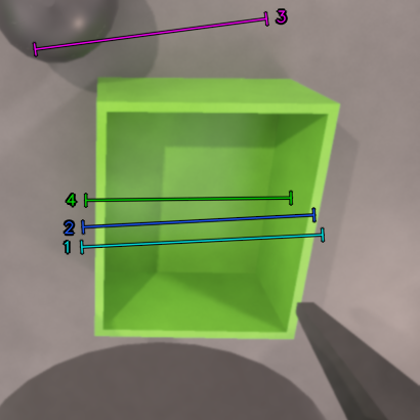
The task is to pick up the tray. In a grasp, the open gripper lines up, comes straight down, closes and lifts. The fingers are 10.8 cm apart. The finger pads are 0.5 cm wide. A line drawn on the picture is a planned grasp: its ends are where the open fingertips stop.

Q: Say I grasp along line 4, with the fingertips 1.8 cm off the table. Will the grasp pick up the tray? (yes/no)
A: yes
